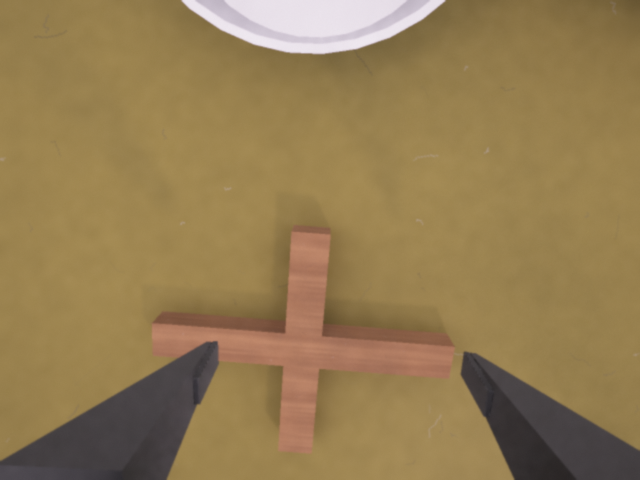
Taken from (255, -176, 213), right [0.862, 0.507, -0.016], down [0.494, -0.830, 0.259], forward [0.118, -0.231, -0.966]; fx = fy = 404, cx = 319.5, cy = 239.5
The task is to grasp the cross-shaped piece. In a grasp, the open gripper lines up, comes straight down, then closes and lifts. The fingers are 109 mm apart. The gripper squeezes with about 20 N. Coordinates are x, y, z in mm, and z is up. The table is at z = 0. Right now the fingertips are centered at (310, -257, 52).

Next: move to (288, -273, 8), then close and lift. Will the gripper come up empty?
Yes
